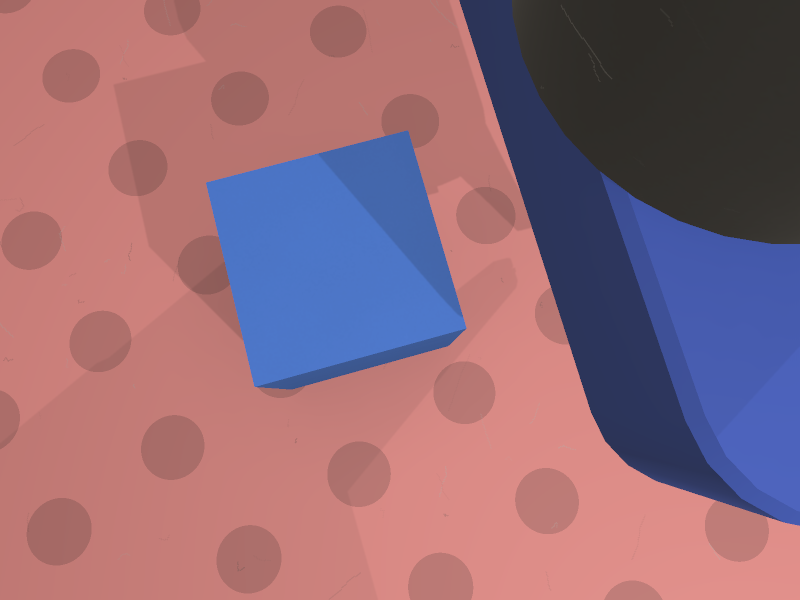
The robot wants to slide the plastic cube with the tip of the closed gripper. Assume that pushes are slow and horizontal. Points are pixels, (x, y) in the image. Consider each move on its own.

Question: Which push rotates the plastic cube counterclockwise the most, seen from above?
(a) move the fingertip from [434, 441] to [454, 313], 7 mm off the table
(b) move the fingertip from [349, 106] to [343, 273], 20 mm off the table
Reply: (a)

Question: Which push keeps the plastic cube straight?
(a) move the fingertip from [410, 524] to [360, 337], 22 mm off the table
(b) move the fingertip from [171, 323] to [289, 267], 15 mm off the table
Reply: (a)

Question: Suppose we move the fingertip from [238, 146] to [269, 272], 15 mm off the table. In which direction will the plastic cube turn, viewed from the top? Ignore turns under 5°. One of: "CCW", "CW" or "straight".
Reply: CCW

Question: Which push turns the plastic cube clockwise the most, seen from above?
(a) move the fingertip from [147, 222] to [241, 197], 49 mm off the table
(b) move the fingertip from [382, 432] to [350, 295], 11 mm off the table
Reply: (a)

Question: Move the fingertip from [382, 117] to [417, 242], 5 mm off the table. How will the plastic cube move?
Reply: It slides, and turns clockwise by about 25° (seen from above).

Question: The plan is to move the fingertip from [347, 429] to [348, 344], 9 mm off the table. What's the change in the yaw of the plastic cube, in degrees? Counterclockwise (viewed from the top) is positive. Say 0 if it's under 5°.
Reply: 0

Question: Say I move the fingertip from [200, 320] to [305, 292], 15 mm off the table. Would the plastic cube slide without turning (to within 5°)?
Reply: Yes.

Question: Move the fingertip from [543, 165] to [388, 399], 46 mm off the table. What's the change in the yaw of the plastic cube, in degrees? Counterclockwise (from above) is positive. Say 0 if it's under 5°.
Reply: -34

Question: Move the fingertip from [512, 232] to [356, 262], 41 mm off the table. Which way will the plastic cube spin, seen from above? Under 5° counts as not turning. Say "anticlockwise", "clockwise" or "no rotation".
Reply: no rotation

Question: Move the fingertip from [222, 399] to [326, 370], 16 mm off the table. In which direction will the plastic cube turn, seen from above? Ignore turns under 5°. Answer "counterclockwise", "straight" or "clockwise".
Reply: counterclockwise

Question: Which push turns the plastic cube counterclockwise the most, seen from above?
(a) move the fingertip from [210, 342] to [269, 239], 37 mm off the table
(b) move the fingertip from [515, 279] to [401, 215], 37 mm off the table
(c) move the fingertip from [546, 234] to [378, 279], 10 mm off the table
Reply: (b)
